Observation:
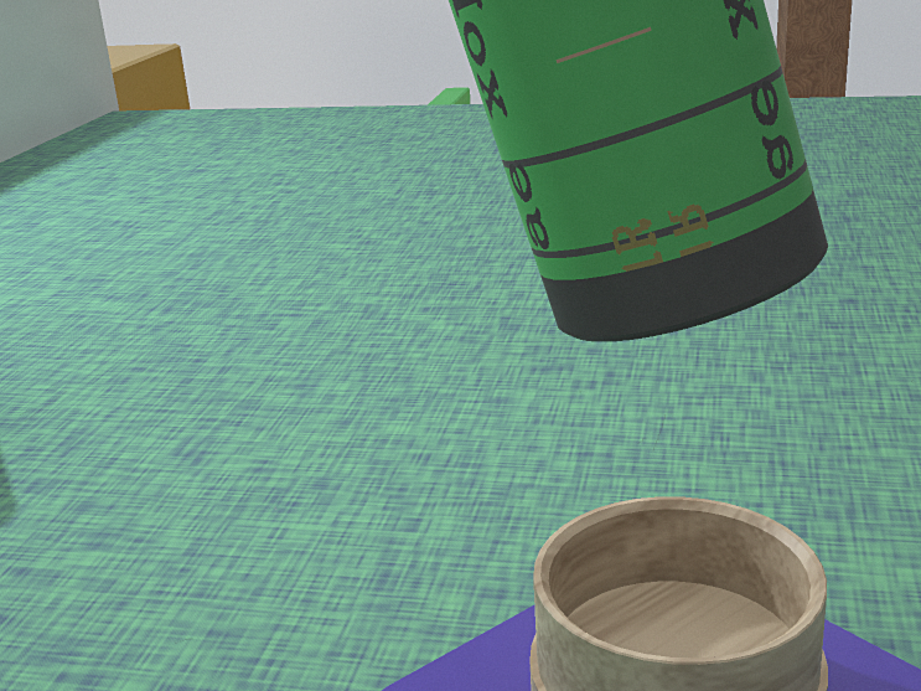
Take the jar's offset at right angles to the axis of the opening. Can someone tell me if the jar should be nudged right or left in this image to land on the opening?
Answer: It should be nudged left.
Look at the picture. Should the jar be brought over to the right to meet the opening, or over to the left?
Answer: left
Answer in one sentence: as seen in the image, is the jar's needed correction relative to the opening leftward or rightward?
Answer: Its needed correction is leftward.
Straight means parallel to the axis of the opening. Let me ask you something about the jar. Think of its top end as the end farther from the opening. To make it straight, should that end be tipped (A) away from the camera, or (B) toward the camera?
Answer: B
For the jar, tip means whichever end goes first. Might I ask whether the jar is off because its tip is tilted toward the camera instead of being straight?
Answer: Yes
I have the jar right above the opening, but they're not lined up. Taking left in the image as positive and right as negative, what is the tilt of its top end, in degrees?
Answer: 17°
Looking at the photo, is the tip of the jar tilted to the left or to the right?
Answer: To the right.
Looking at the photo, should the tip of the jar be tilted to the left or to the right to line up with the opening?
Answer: To the left.
